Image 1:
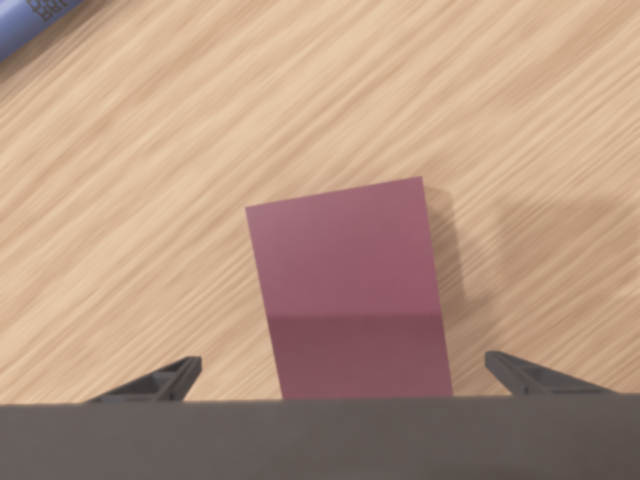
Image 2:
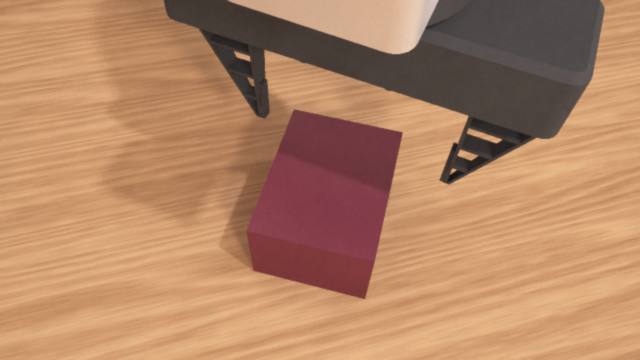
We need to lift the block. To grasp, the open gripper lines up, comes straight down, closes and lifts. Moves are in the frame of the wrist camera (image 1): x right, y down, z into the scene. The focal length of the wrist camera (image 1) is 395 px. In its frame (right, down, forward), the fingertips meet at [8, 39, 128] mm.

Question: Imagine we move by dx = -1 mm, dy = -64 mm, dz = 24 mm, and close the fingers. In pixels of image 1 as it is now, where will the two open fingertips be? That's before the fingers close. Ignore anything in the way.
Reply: [219, 177] and [456, 174]

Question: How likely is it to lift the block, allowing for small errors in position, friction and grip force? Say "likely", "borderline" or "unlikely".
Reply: unlikely

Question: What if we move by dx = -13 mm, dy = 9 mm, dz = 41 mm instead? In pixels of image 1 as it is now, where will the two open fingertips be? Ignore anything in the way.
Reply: [199, 355] and [413, 352]

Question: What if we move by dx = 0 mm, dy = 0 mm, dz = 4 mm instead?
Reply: [206, 359] and [478, 354]

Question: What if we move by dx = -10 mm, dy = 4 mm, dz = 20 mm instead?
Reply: [190, 356] and [434, 352]
